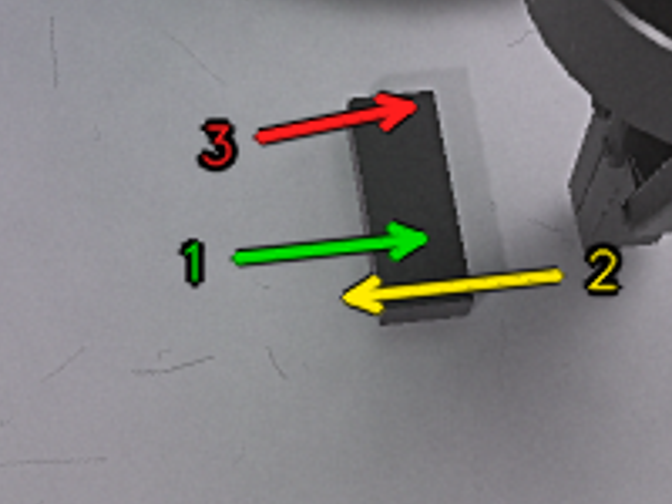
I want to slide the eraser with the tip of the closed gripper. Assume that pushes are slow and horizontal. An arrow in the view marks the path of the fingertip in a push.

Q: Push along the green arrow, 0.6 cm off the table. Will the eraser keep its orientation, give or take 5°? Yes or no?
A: No
